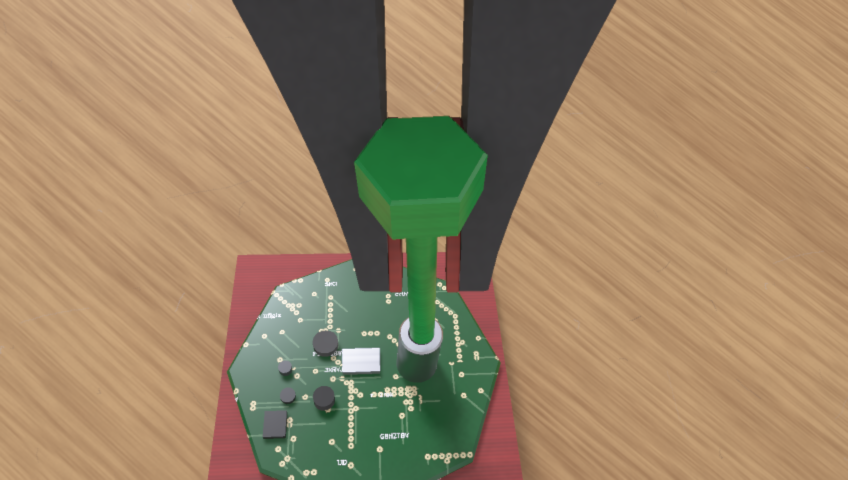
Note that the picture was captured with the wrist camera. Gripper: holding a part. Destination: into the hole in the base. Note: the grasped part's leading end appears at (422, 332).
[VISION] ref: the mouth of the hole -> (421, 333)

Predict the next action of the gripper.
Tilt the part's tail end 3.9° right, pivoting on its leading end. Move the part 2.7 mm away from the camera. Then slide it straight in.
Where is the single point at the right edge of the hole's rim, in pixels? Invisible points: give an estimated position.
(434, 335)
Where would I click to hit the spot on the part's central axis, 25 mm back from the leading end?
(421, 273)
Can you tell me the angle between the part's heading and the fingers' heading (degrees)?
25.1
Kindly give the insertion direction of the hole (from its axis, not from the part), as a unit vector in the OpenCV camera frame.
[-0.07, 0.58, 0.81]
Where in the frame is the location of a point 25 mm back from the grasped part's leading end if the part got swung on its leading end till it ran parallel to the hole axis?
(431, 271)
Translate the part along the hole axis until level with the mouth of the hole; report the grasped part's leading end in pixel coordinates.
(420, 343)
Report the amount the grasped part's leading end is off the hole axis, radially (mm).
2.7
